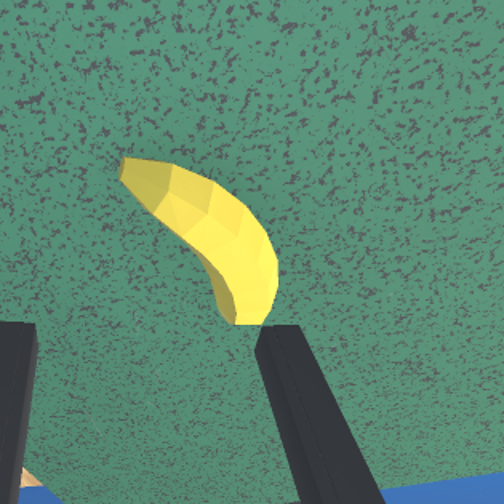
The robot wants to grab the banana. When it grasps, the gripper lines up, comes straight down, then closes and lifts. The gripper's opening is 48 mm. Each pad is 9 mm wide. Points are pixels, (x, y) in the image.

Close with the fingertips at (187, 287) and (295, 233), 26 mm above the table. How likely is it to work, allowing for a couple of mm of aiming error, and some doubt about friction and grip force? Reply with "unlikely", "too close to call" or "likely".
too close to call
